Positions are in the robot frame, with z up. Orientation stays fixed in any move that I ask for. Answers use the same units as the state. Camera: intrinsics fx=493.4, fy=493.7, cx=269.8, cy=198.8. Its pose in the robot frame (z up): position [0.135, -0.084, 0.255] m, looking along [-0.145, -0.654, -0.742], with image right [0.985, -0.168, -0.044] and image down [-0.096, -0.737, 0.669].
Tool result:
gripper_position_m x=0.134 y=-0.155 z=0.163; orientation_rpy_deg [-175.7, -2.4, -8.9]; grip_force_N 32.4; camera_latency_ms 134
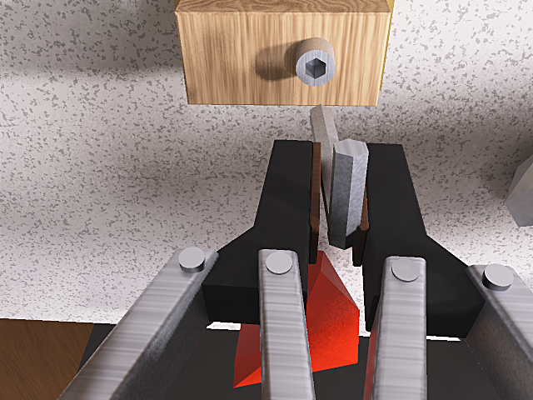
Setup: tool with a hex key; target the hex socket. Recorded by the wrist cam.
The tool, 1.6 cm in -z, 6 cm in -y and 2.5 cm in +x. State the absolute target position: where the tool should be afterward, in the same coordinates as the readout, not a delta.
x=0.159 y=-0.215 z=0.147
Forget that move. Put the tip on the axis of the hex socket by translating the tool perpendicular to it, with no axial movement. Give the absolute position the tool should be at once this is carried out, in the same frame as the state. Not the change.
x=0.134 y=-0.151 z=0.163
